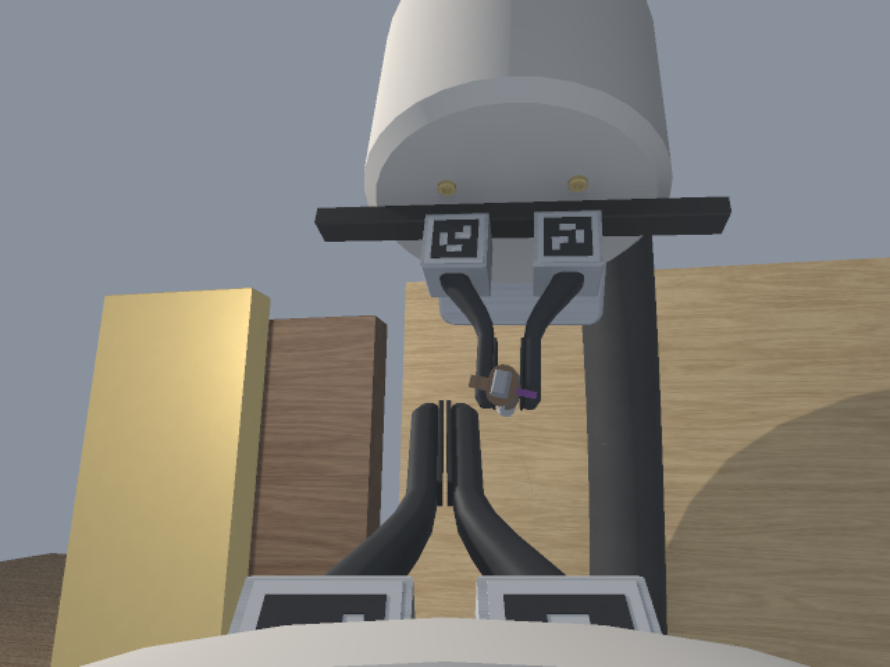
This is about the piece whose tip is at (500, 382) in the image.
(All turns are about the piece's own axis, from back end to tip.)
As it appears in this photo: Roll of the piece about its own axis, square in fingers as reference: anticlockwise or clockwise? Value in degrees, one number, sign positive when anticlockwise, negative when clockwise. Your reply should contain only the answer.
-11.3
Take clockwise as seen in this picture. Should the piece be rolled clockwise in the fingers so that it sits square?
no
